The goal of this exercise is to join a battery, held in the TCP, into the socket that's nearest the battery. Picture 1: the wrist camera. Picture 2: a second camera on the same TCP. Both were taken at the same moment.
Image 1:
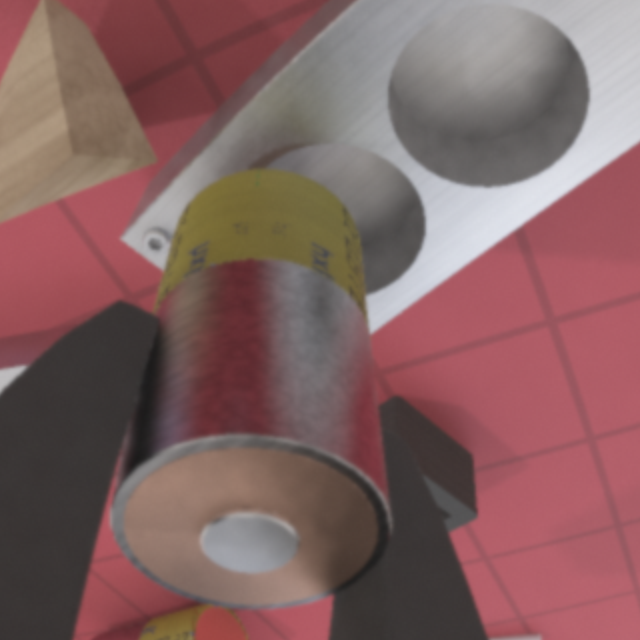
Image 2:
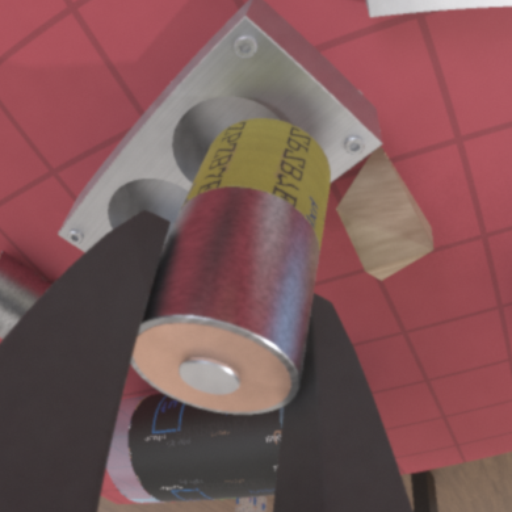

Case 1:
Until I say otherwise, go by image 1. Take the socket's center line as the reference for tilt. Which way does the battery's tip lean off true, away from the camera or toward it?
Away
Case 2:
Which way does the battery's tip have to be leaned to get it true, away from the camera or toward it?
Toward
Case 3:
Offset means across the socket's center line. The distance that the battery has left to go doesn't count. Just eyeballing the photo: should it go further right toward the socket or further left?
It should go further right.
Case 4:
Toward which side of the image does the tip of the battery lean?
Left
